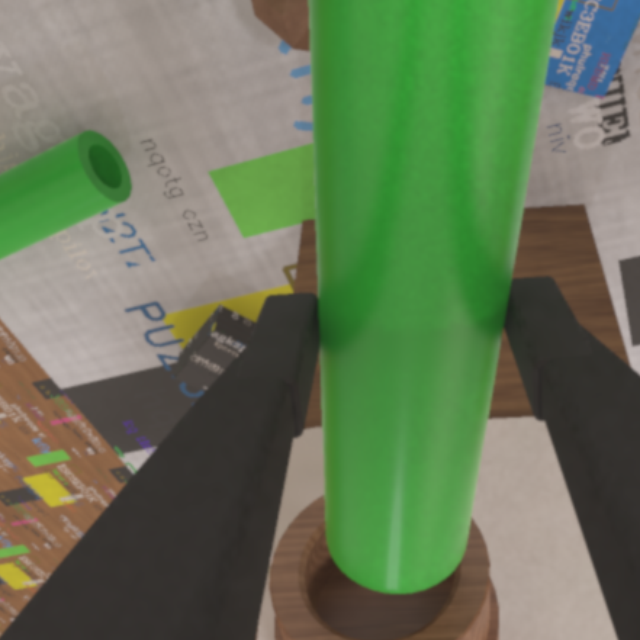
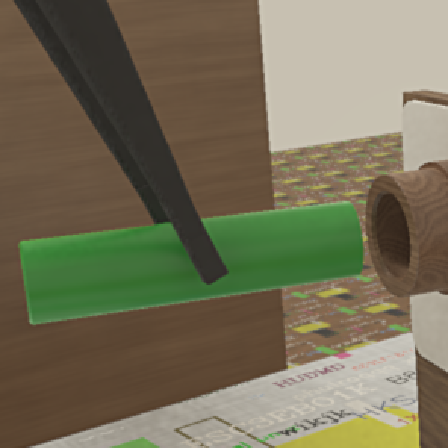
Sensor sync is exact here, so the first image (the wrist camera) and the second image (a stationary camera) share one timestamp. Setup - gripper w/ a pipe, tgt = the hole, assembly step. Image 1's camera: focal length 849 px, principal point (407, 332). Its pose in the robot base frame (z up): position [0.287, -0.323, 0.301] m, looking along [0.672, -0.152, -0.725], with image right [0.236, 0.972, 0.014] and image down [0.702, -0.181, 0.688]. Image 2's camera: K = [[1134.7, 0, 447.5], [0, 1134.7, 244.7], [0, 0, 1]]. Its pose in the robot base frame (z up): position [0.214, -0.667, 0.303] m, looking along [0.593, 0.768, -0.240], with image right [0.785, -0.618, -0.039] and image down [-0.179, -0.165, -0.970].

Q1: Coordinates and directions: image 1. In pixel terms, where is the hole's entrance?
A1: (379, 566)
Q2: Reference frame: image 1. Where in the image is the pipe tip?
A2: (396, 529)
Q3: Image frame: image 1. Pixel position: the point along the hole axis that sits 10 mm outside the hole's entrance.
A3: (374, 537)
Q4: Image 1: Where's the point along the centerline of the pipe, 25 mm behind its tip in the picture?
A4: (402, 440)
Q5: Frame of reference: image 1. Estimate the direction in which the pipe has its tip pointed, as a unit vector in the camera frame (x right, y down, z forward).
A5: [-0.05, 0.73, 0.68]
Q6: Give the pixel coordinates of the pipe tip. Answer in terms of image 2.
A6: (352, 239)
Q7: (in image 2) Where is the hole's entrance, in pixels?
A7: (390, 236)
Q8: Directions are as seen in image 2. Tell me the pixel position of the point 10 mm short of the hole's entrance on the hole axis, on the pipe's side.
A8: (363, 240)
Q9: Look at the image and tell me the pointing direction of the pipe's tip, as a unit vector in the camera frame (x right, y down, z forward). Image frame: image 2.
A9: [0.93, -0.13, 0.35]
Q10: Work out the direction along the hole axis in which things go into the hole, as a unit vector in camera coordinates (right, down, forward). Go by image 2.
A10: [0.88, -0.15, 0.45]
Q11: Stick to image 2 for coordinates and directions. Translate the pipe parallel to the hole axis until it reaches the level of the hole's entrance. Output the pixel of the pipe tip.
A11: (385, 233)
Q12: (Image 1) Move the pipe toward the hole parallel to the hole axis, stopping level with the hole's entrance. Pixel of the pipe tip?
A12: (401, 565)
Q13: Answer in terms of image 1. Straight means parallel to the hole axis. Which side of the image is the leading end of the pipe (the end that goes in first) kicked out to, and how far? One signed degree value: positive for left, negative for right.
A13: 6.0°
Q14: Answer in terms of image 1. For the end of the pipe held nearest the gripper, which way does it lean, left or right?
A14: right
